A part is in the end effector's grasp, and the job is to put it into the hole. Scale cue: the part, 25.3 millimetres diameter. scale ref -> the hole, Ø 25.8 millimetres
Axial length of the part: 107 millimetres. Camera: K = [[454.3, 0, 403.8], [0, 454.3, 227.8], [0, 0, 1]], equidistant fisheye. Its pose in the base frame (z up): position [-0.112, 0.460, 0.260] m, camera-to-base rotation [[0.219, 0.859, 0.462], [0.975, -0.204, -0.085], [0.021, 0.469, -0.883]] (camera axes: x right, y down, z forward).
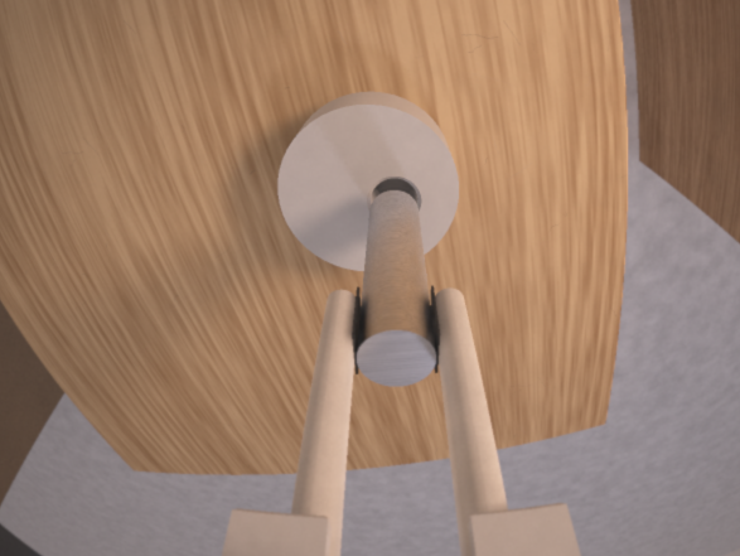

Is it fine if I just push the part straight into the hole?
Yes. It's lined up and straight, so push it straight in.
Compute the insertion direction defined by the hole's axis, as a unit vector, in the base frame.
[0.00, 0.00, -1.00]
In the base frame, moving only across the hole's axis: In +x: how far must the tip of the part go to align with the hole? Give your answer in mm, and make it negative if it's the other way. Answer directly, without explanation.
0.2
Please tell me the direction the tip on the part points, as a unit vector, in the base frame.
[0.00, 0.00, -1.00]
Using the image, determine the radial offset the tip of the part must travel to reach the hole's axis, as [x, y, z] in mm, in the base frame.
[0.2, -0.1, 0.0]
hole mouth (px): (394, 201)
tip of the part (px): (394, 212)
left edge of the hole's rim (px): (370, 201)
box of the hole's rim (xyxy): [370, 179, 417, 222]
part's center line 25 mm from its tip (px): (394, 236)
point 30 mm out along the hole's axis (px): (394, 227)
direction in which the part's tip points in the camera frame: [-0.03, -0.47, 0.88]
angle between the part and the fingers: 0°
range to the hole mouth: 24.8 cm
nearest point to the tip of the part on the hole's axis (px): (394, 213)
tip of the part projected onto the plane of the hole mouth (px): (394, 201)
